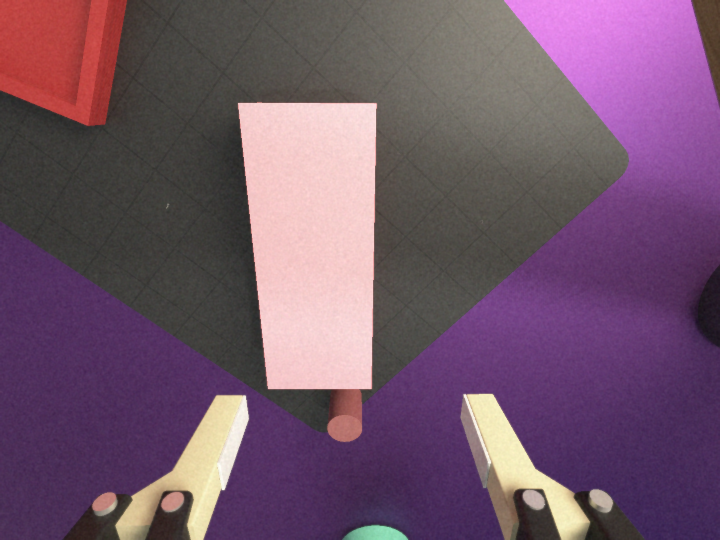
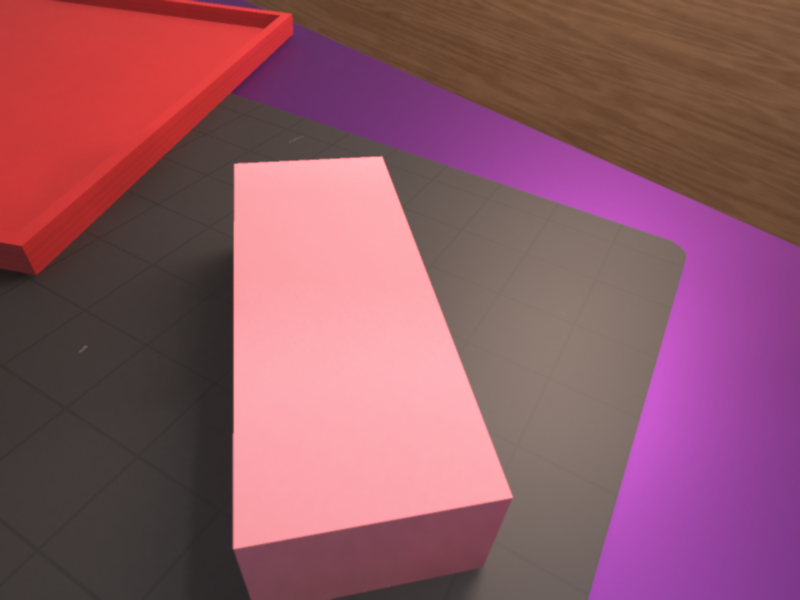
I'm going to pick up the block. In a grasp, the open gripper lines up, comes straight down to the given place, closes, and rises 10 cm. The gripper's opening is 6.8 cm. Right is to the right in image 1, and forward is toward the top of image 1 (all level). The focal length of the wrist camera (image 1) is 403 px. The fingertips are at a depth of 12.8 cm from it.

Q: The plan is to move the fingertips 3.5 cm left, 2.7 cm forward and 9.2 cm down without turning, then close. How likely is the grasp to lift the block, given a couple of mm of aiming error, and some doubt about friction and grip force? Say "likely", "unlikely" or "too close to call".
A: unlikely

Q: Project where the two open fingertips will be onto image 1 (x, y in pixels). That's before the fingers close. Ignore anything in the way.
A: [218, 236] and [354, 236]
